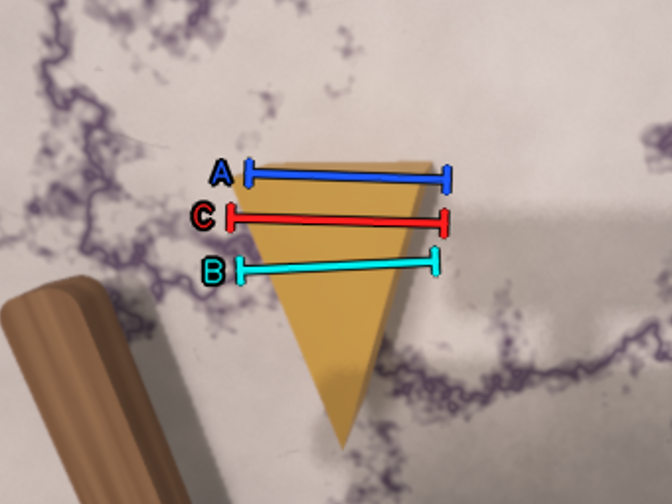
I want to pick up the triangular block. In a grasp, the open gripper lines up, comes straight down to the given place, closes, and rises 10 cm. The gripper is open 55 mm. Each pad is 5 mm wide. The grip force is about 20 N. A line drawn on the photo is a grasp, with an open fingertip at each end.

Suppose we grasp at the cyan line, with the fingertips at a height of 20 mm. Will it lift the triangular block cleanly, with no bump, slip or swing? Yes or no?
Yes
